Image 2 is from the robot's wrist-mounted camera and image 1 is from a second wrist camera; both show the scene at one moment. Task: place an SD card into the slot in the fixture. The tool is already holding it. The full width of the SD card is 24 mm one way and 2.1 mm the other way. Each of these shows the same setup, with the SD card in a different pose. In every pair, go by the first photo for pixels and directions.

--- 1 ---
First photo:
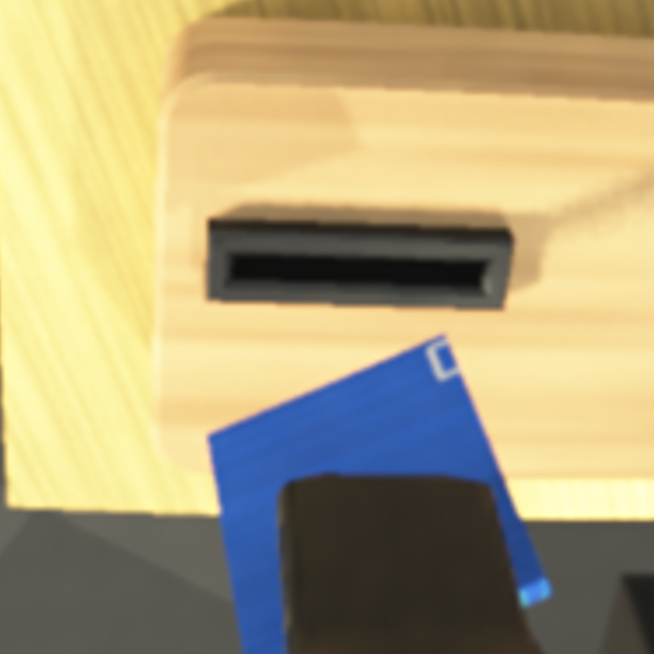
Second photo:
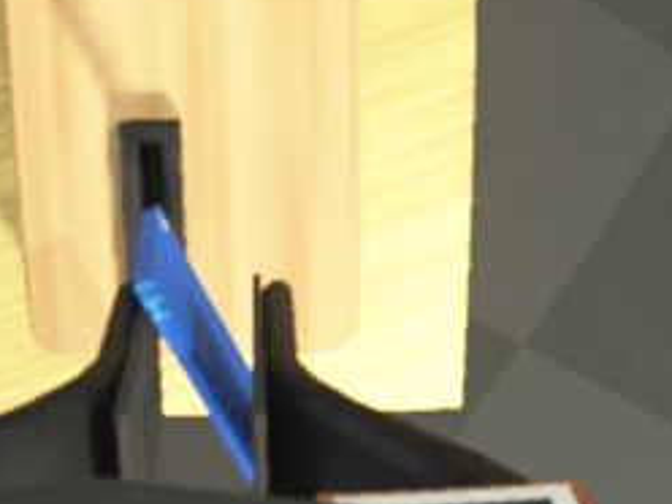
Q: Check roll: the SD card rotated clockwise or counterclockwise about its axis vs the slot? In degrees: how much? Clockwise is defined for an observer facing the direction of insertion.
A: Counterclockwise, 26°

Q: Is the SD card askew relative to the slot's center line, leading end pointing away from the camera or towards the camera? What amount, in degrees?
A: Towards, 5°

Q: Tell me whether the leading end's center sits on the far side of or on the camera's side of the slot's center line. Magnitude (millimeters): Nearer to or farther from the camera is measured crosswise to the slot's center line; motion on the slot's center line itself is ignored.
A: Far side, 5.3 mm

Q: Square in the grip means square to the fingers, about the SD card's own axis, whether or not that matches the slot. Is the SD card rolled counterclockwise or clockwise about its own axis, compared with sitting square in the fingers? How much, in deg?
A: Counterclockwise, 27°
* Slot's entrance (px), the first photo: (360, 274)
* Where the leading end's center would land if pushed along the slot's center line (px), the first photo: (319, 327)
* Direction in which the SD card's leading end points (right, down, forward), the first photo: [-0.11, -0.53, 0.84]

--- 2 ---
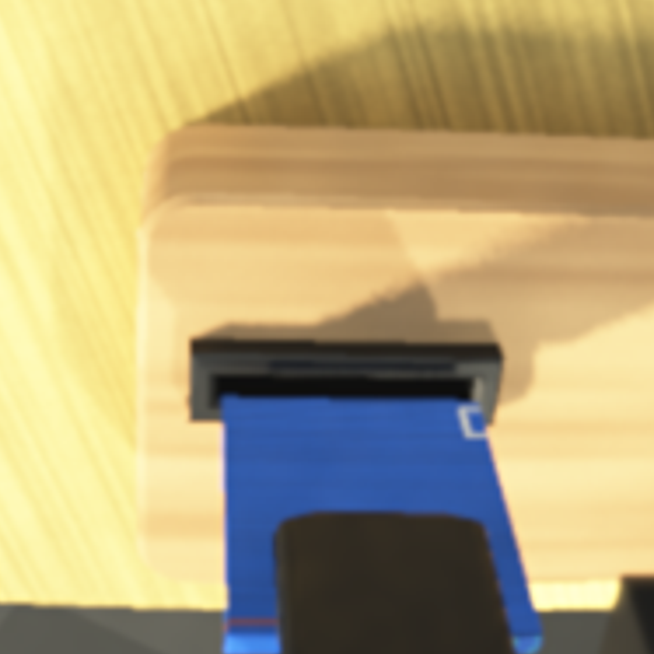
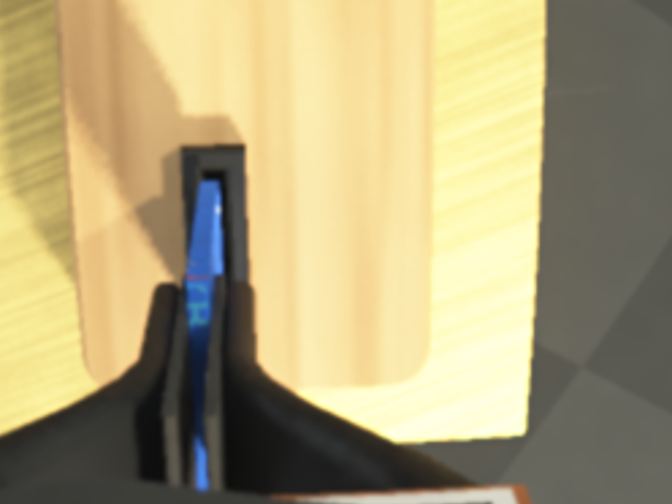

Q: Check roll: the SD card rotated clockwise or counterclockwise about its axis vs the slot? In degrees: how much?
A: 0°

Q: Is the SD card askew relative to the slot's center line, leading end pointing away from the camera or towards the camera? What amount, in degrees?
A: 0°

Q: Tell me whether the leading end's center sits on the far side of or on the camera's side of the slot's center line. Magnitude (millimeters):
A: Camera's side, 0.3 mm

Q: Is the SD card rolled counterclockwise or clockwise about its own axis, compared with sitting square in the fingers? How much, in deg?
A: 0°
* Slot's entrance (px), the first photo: (346, 393)
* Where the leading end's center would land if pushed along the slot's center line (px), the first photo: (347, 390)
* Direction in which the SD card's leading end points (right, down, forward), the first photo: [0.00, -0.46, 0.89]
